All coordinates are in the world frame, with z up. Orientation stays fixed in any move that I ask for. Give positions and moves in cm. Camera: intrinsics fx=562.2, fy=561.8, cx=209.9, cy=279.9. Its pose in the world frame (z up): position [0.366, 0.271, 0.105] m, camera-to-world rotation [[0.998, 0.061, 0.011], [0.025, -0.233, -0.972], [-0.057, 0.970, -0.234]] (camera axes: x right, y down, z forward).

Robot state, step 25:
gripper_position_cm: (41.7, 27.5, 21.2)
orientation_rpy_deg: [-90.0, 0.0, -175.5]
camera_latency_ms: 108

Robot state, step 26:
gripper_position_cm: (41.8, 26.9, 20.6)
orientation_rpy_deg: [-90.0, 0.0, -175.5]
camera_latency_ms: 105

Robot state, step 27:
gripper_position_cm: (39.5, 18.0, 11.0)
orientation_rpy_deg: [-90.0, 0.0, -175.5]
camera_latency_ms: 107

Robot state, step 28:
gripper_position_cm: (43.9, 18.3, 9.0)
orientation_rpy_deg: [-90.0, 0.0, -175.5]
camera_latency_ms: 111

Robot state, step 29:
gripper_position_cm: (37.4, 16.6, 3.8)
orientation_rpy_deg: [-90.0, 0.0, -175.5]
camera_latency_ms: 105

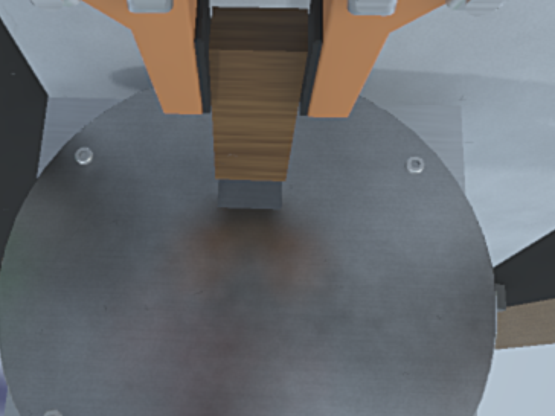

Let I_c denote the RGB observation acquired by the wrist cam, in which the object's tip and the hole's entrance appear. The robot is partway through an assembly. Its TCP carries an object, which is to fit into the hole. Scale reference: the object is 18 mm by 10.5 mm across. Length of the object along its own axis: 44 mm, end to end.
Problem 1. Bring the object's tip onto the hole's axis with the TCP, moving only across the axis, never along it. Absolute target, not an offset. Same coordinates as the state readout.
(37.4, 16.6, 3.9)
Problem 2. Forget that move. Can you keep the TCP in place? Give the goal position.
(37.4, 16.6, 3.8)
